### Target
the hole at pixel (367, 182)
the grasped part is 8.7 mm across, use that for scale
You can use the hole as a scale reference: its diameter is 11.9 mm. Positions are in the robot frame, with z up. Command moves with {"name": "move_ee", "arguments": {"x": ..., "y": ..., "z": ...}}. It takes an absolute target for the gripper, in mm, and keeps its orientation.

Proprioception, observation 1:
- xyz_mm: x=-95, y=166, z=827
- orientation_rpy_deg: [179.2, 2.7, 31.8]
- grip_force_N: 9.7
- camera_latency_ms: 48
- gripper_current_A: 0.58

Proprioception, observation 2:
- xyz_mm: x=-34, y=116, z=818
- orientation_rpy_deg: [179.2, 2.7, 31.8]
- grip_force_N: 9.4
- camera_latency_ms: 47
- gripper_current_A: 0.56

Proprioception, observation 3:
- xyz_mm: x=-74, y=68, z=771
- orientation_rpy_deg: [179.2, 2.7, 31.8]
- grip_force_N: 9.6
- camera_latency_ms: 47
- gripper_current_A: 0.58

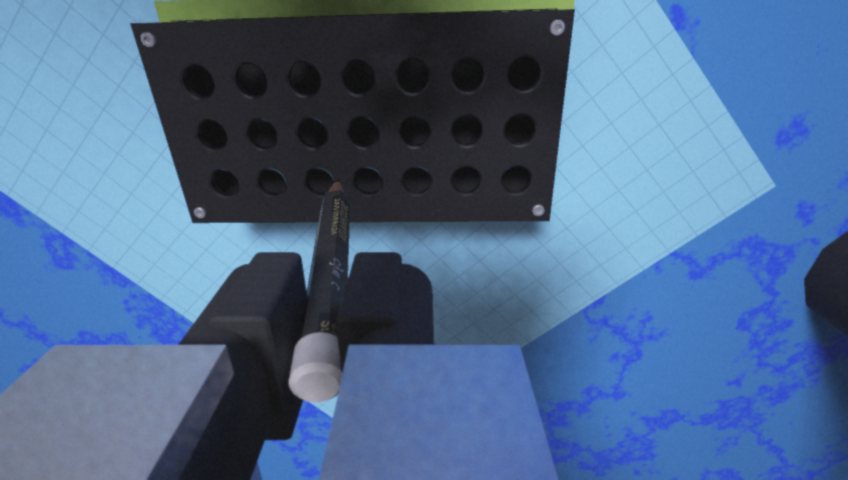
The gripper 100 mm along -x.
{"name": "move_ee", "arguments": {"x": -174, "y": 68, "z": 771}}
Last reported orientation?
[179.2, 2.7, 31.8]
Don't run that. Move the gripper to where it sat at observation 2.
{"name": "move_ee", "arguments": {"x": -34, "y": 116, "z": 818}}
